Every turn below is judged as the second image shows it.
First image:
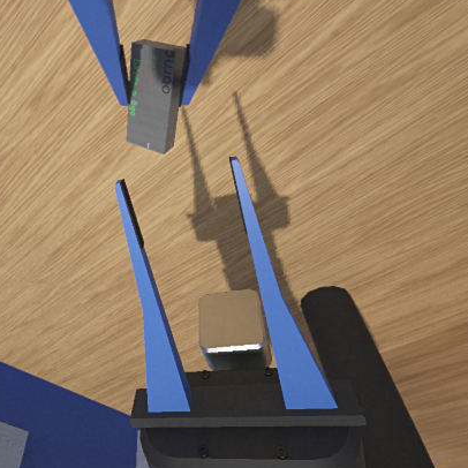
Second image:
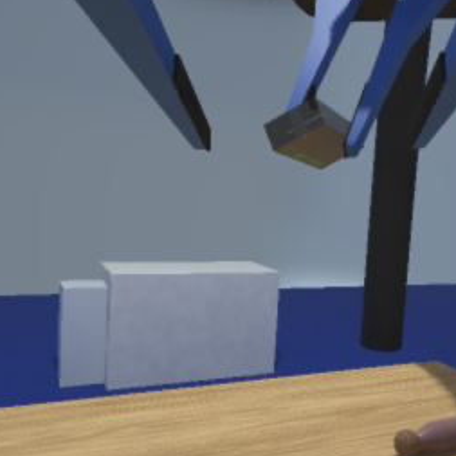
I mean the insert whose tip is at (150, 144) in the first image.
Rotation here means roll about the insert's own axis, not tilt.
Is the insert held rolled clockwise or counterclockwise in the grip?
Counterclockwise
